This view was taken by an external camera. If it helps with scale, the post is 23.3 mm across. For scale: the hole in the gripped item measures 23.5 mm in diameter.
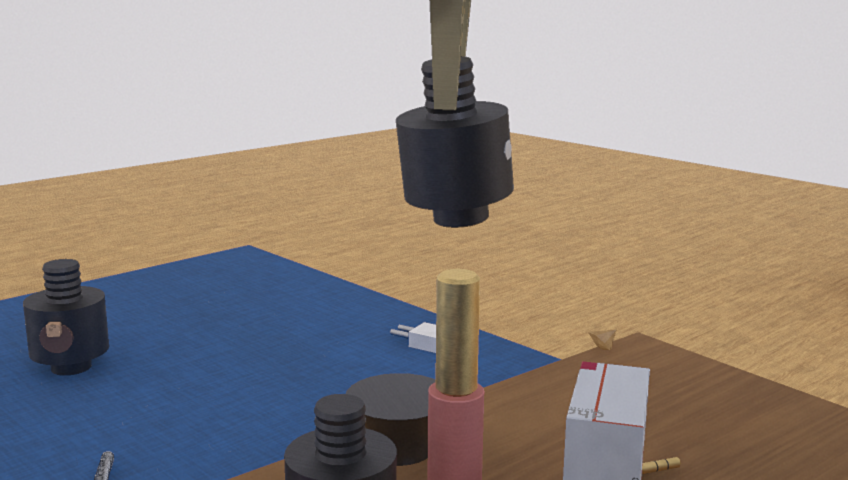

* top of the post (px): (458, 274)
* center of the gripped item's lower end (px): (461, 218)
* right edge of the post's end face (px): (476, 274)
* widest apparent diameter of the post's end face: 36 px
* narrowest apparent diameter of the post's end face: 11 px
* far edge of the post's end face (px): (458, 268)
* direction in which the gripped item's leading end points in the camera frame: [0.10, 0.93, 0.35]
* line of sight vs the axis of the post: 72°
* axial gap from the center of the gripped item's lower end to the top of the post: 0.0294 m
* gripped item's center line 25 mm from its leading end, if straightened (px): (462, 172)
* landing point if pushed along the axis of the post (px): (460, 270)

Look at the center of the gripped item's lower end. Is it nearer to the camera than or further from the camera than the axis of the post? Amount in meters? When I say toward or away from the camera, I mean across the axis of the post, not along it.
0.0061 m further

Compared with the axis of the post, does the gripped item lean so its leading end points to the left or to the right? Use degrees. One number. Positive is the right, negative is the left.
6

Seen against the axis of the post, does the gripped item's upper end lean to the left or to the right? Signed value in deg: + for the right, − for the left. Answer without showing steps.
-6

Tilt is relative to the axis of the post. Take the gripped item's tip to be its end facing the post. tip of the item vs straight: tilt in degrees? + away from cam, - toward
+5°

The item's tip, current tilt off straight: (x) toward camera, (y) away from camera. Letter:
y
